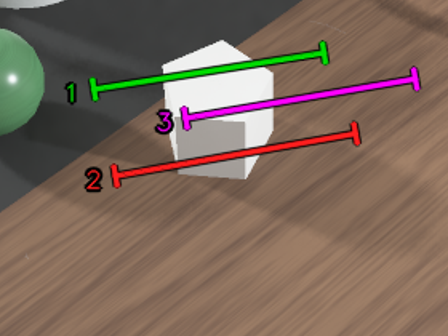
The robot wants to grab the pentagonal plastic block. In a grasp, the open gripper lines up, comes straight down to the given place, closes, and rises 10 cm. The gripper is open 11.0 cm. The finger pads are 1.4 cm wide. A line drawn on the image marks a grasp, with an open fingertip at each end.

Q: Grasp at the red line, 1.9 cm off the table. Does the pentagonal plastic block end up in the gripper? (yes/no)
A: no
